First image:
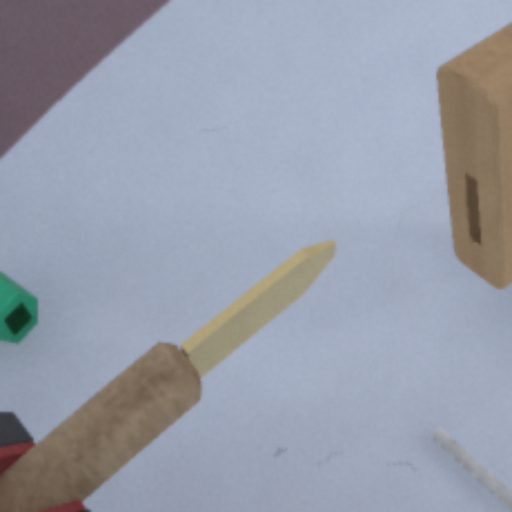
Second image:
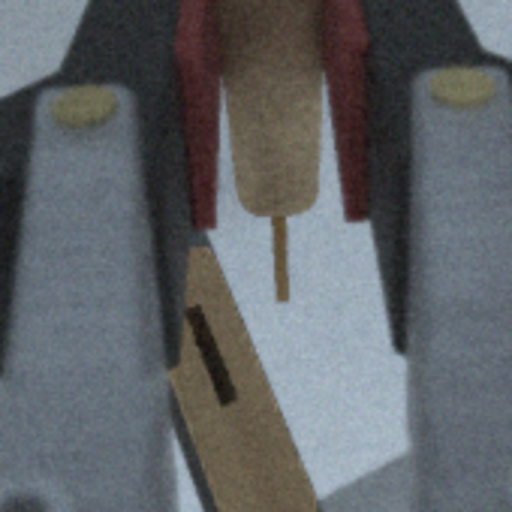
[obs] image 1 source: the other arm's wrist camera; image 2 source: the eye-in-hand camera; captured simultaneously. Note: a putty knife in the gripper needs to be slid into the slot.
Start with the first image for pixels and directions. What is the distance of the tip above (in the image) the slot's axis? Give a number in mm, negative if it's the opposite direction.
10.5
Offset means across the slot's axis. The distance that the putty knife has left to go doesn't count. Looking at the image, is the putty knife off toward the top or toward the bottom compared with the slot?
It's off toward the top of the image.
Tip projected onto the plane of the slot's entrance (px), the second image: [278, 311]
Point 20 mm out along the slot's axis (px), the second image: [205, 319]
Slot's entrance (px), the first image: [472, 211]
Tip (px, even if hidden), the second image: [280, 266]
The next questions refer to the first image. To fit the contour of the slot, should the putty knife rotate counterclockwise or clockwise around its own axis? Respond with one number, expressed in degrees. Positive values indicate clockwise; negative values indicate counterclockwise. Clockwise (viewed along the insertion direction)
-21
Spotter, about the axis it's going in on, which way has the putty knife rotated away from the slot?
Clockwise
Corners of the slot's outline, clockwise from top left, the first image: [464, 172], [476, 180], [480, 247], [469, 238]
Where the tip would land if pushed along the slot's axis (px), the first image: [423, 182]
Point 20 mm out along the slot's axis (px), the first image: [396, 269]
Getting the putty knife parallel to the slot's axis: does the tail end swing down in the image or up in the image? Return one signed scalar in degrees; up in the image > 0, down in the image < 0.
2
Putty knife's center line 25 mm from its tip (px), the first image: [235, 326]
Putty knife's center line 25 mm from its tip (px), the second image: [278, 207]
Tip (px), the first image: [333, 247]
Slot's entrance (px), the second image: [210, 353]
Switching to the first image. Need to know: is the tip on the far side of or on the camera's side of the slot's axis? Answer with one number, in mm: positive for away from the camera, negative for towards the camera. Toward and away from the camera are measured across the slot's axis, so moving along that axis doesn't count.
10.4
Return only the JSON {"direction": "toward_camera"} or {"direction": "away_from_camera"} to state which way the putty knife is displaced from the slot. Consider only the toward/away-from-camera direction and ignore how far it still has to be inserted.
{"direction": "away_from_camera"}
